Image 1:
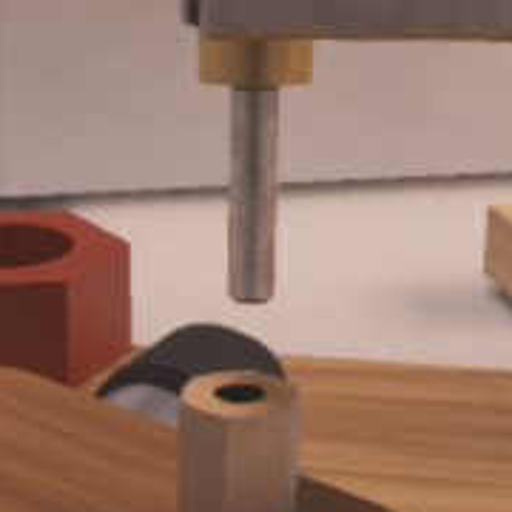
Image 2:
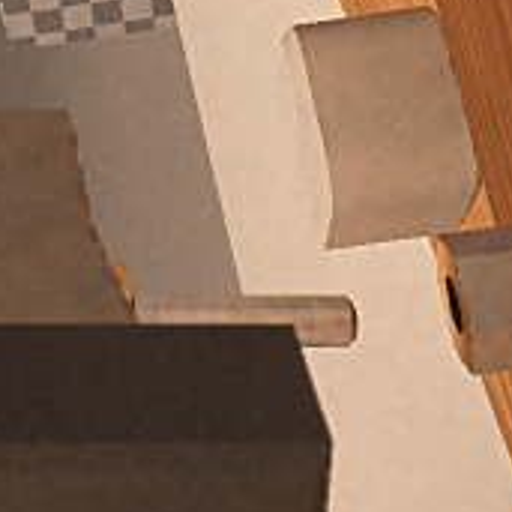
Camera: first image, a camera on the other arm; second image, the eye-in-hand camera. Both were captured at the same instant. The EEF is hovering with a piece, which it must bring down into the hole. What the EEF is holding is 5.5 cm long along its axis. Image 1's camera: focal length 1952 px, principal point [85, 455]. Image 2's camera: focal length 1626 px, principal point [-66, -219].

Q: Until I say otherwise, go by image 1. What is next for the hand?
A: Swing the piece's back end 10° towards the camera, pivoting on its tip. Move the piece 0.8 mm left. Then guide it straight in.
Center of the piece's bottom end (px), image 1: [250, 301]
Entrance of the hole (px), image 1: [239, 393]
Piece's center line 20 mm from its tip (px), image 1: [255, 57]
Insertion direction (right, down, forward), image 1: [0.02, 0.91, 0.42]
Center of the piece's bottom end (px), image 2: [353, 320]
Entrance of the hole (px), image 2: [454, 304]
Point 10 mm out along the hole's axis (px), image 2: [327, 321]
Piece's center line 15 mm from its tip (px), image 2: [163, 320]
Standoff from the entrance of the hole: 8.1 mm
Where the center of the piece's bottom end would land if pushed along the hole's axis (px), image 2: [457, 306]
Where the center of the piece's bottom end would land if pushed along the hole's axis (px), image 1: [248, 392]
